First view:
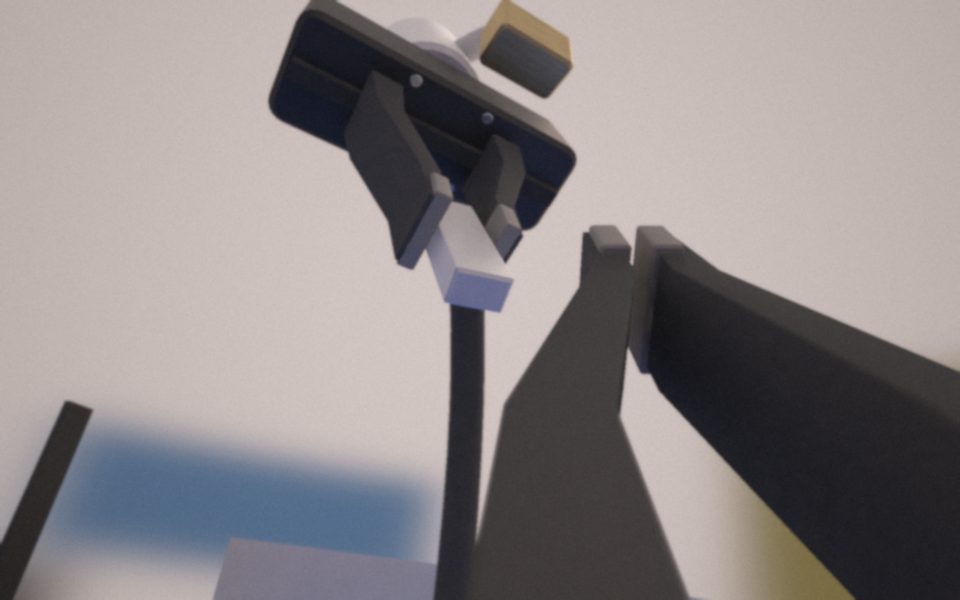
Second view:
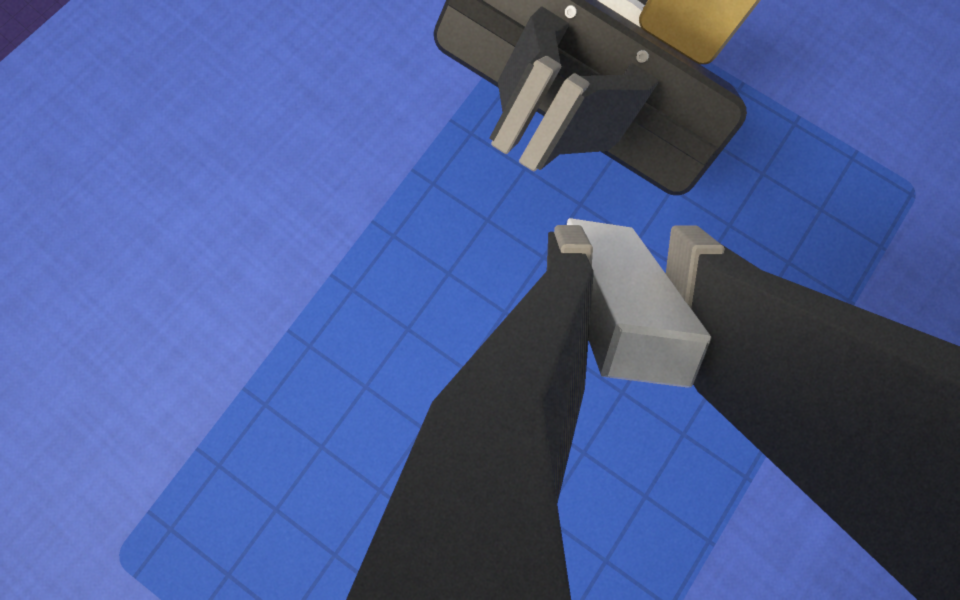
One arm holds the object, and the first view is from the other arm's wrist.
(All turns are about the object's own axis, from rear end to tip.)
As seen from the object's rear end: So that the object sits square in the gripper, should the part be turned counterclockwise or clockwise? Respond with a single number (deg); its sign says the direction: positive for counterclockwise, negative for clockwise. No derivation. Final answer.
10
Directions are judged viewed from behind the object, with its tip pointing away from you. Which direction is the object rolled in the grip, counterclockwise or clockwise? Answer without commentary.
clockwise
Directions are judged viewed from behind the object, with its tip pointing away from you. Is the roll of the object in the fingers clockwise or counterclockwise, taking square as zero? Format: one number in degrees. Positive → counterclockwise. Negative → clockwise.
-10
